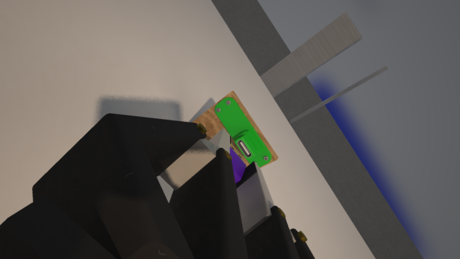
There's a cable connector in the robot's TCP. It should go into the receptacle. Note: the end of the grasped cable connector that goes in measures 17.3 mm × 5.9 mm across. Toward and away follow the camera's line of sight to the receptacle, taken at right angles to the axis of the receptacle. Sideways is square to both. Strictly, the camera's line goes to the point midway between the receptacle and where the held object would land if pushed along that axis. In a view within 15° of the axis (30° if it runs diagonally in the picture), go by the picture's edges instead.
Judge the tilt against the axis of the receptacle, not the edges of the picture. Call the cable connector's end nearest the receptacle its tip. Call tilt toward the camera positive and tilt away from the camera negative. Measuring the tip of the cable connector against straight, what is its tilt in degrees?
-9°

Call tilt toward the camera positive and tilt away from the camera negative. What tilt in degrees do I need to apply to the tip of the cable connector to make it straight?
+9°

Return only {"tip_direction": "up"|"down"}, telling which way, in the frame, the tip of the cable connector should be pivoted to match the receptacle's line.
{"tip_direction": "down"}

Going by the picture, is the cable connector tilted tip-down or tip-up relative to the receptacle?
tip-up

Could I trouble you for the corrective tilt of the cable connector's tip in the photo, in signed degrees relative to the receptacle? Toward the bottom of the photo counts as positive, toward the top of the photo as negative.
+8°

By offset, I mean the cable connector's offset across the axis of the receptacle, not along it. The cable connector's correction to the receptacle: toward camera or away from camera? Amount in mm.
Away from camera, 21.9 mm.

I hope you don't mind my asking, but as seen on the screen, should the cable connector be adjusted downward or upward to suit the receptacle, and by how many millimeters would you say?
Downward, 3.5 mm

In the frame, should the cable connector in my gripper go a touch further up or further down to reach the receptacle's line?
down
